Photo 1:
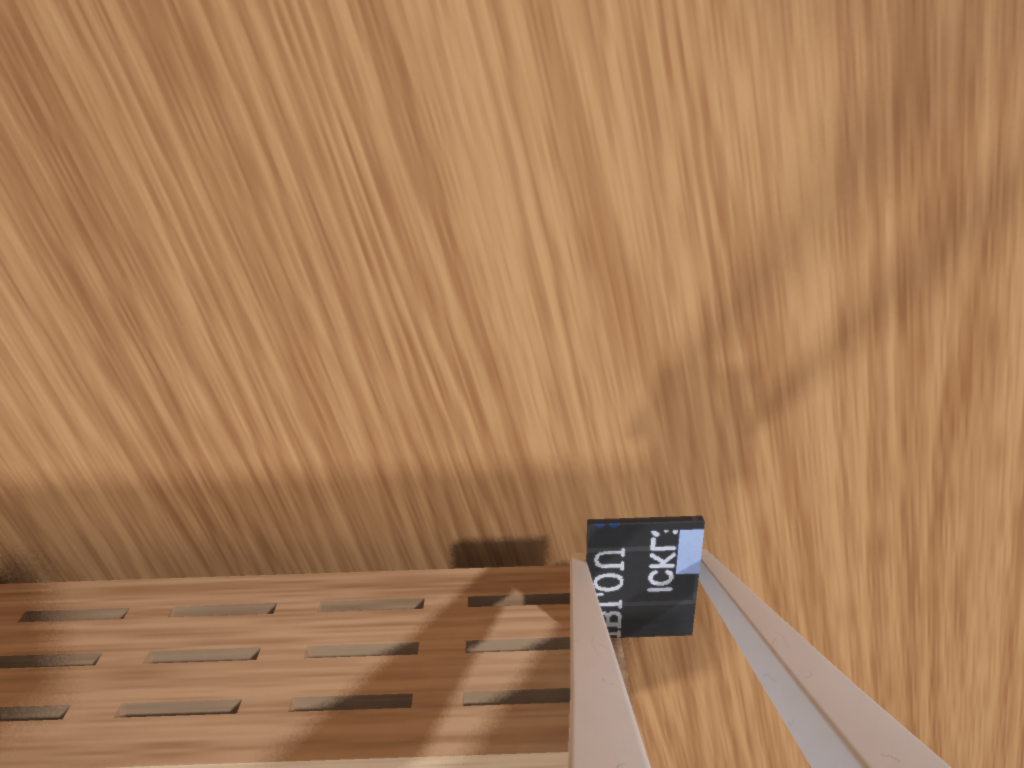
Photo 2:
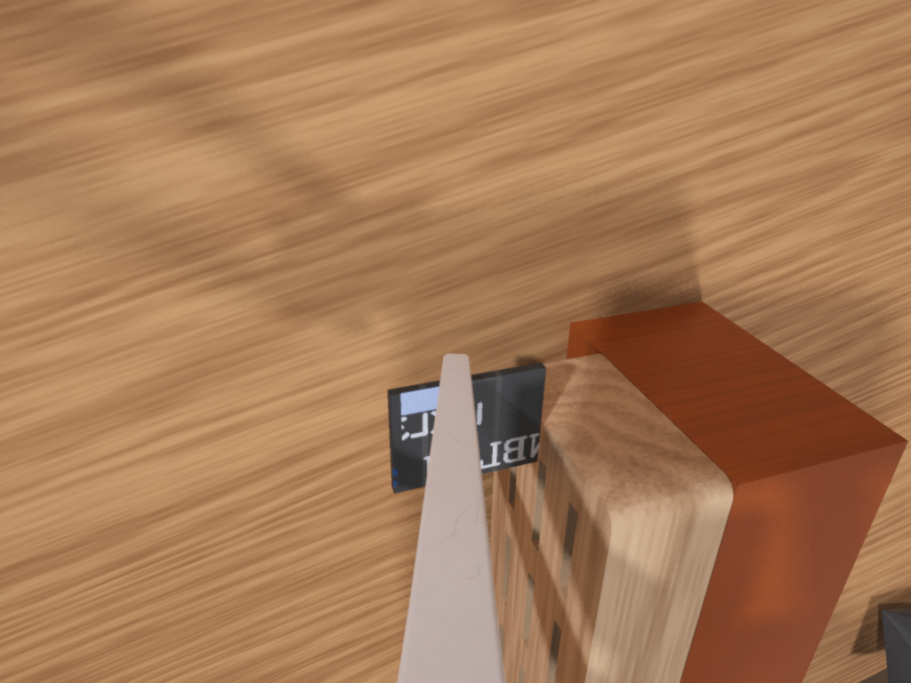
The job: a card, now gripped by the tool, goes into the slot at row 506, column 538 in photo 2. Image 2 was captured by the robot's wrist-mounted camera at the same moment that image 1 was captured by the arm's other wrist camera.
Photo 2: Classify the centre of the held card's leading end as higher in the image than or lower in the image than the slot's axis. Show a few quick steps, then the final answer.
Leading end at (540, 413), slot at (538, 506)
Gap along the axis ≈ 1.7 mm
Pushed straight in, it lands at (547, 412)
Its miss has a component of 90.0 px up in the image
Scale that way ≈ 4.66 px/mm
Offset = 90.0 / 4.66 = 19.3 mm
Answer: Higher

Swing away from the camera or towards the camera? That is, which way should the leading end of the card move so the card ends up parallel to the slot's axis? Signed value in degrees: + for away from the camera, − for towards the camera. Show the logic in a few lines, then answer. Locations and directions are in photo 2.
Leading end at (540, 413)
30 mm back along its center line: (400, 441)
If it were straight, that would be at (400, 441)
The difference has a component of 0.0 px towards the camera
At about 1.03 px/mm, that's 0.0 / 1.03 = 0.0 mm
Its back end leans asin(0.0 / 30) = 0° that way
Answer: 0

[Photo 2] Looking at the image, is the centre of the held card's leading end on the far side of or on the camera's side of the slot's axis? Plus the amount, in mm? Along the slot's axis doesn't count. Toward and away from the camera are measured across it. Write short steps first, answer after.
Photo 2: leading end at (540, 413), slot at (538, 506)
Photo 1: leading end at (638, 634), slot at (521, 644)
Let g be the gap along the axis, d the offset away from photo 2's camera, and s the offset downward in photo 2
s ≈ -19.3 mm
In photo 2 it looks -5.2 mm out along the axis: 0.93 g + 0.35 d + 0.02 s = -5.2
In photo 1 it looks 26.3 mm across the axis (right is positive): -0.69 d - 0.72 s = 26.3
Solving: g = 1.6 mm, d = -18.0 mm
Answer: 18.0 mm to the camera's side

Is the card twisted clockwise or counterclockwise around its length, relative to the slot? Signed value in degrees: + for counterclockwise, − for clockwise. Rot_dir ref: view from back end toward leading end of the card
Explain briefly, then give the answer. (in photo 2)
Across its leading end, its midline runs from (535, 458) to (544, 364)
Matched to the slot, that would run from (535, 458) to (544, 364)
So it's rolled about 0°
Answer: 0
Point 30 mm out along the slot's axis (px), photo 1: (518, 539)
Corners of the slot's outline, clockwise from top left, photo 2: (539, 457), (546, 468), (538, 552), (531, 541)
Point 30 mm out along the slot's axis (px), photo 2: (412, 537)
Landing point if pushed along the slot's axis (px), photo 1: (637, 640)

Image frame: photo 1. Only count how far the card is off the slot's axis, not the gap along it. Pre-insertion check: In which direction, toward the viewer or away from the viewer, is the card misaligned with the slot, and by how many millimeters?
Away from the viewer, 3.1 mm

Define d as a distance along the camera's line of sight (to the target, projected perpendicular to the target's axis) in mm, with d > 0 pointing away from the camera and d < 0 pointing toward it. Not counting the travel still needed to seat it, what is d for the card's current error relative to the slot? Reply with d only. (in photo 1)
3.1
